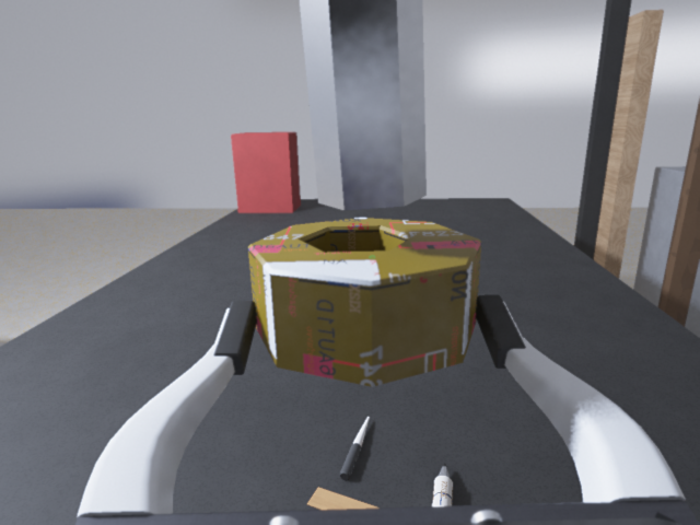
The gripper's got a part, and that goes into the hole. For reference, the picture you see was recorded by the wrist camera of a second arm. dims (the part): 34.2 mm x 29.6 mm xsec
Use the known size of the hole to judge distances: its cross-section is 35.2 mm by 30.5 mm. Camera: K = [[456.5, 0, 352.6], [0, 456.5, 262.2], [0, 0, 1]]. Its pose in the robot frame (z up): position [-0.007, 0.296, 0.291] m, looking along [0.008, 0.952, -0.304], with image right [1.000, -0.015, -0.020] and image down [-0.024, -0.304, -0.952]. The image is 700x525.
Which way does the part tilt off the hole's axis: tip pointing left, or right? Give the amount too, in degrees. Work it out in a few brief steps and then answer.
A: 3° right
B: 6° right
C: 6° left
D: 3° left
Tip at [372, 199]
50 mm back along its center line: [362, 23]
If it were straight, that would be at [371, 23]
The difference has a component of 8.8 px left
At about 3.55 px/mm, that's 8.8 / 3.55 = 2.5 mm
Its top leans asin(2.5 / 50) = 3° that way, so its tip points right
Answer: A
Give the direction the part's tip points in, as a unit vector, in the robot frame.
[0.05, 0.00, -1.00]
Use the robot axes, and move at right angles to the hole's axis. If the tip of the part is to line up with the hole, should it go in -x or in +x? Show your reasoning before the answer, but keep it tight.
Move right ≈ -5.5 mm, along [1.00, -0.03, 0.00]
Move away from the camera ≈ -0.2 mm, along [0.03, 1.00, 0.00]
x: -5.5 × 1.0 + -0.2 × 0.03 = -5.5 mm
Answer: -x
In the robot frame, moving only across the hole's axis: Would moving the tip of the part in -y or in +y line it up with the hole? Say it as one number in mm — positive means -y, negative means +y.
0.0
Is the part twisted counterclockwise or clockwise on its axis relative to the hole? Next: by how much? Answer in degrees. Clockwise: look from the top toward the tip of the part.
clockwise, 1°
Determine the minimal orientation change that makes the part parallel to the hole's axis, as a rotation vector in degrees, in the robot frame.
[0, 3, 0]
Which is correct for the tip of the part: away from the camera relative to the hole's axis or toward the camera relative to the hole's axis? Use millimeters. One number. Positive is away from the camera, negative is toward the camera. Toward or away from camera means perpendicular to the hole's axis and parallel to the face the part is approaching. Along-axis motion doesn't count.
0.2
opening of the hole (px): [355, 237]
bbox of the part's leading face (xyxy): [321, 190, 424, 209]
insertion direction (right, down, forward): [0.02, 0.95, 0.30]
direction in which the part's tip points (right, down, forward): [0.07, 0.95, 0.31]
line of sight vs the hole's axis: 75°
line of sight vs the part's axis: 80°
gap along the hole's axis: 12.4 mm
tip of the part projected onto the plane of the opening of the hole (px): [372, 237]
